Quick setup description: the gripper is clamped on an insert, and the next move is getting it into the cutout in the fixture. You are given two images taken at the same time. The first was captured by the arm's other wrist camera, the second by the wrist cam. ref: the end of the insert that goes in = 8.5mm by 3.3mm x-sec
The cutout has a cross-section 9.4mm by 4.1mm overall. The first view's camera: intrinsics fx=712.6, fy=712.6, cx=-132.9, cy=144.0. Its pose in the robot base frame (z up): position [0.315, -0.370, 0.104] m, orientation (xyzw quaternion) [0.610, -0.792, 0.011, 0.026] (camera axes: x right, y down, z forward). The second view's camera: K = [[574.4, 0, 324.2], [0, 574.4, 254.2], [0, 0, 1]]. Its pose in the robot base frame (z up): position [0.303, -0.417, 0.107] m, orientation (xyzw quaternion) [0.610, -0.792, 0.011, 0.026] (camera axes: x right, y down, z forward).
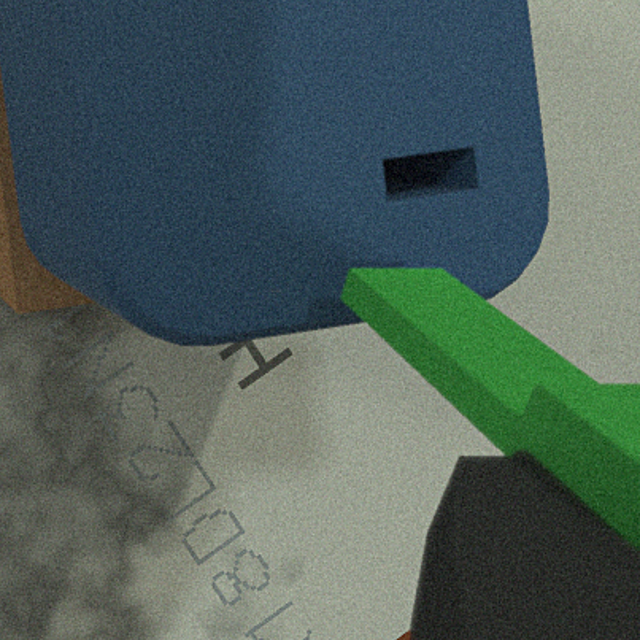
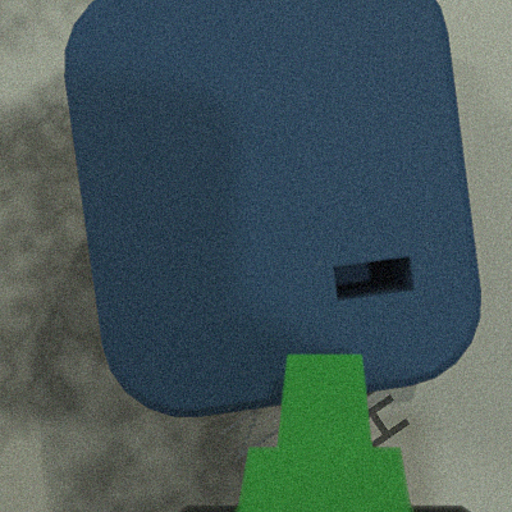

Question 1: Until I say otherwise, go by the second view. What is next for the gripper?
Tilt the insert's back end 3° right and 22° toward the top of the picture, pivoting on its tip. Twist it 7° counterclockwise, as seen from its back end. Shift the insert 6 mm right and 10 mm toward the top of the picture. Then guide it straight in.
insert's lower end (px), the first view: (389, 282)
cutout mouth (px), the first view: (430, 173)
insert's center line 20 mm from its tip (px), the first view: (590, 449)
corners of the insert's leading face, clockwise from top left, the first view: (347, 267), (440, 267), (429, 297), (338, 297)
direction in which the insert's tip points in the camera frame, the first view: [0.00, -0.38, 0.92]
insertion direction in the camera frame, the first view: [-0.05, -0.01, 1.00]
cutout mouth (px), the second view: (373, 278)
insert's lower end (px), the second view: (324, 365)
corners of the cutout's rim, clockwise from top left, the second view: (333, 266), (410, 256), (414, 290), (337, 300)
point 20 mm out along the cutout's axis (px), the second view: (406, 291)
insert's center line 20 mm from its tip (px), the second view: (324, 500)
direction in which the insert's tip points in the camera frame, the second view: [0.00, -0.38, 0.92]
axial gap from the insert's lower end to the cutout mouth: 2 mm
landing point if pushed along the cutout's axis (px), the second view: (323, 361)
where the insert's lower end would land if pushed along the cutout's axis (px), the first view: (369, 277)
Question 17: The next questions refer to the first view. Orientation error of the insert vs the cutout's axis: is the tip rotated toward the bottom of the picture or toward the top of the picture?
up
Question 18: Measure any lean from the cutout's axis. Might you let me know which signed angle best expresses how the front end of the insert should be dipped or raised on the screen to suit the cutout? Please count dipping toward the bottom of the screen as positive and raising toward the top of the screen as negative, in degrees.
+22°
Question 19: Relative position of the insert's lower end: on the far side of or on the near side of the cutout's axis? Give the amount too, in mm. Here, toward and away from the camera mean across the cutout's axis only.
near side, 4 mm
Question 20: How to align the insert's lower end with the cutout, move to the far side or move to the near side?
far side
